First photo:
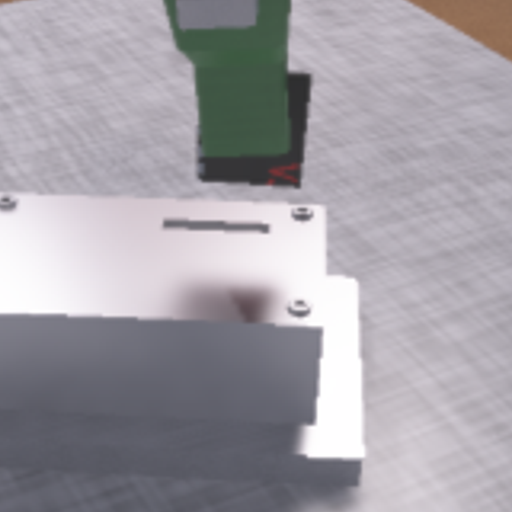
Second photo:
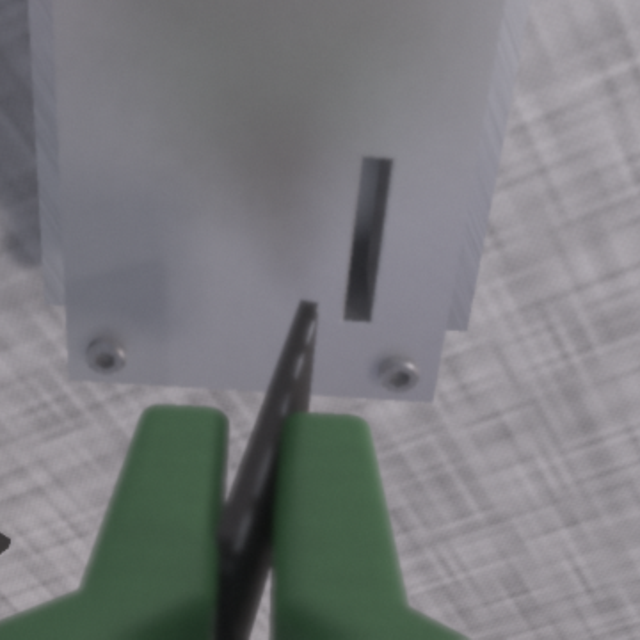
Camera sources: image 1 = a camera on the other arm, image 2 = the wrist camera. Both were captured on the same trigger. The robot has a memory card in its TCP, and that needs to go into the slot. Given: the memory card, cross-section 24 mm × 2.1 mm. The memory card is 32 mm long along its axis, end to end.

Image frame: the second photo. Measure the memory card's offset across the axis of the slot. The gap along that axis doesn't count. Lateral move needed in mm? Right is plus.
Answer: 8.4 mm
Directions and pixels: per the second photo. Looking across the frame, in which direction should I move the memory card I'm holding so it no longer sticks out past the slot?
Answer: To the right.
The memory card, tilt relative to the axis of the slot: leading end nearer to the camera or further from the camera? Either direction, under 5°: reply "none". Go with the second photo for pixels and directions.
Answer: none
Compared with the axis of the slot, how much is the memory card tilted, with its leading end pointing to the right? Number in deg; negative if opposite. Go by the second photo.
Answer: 13
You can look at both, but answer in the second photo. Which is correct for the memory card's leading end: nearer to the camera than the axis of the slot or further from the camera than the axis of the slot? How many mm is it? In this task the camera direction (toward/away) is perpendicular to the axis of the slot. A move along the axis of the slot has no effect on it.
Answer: Further, 6.8 mm
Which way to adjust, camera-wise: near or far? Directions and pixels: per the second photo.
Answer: Near.
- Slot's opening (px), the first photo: (216, 226)
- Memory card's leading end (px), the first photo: (248, 182)
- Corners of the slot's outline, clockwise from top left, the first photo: (165, 219), (269, 224), (269, 232), (163, 227)
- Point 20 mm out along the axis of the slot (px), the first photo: (217, 153)
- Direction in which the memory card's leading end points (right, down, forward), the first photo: [-0.05, 0.63, 0.77]
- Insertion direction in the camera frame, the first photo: [-0.03, 0.79, 0.61]
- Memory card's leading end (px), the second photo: (303, 379)
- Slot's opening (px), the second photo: (367, 245)
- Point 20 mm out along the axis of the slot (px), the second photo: (375, 350)
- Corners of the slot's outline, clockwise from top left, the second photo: (362, 158), (393, 160), (371, 324), (342, 322)
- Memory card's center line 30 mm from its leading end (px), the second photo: (228, 606)
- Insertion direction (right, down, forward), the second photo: [0.01, -0.46, 0.89]
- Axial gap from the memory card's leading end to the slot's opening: 16.9 mm
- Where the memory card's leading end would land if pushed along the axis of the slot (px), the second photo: (304, 289)
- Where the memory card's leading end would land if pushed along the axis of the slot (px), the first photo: (247, 243)
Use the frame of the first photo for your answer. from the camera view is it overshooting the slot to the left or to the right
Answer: to the right
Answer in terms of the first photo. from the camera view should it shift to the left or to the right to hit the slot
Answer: to the left
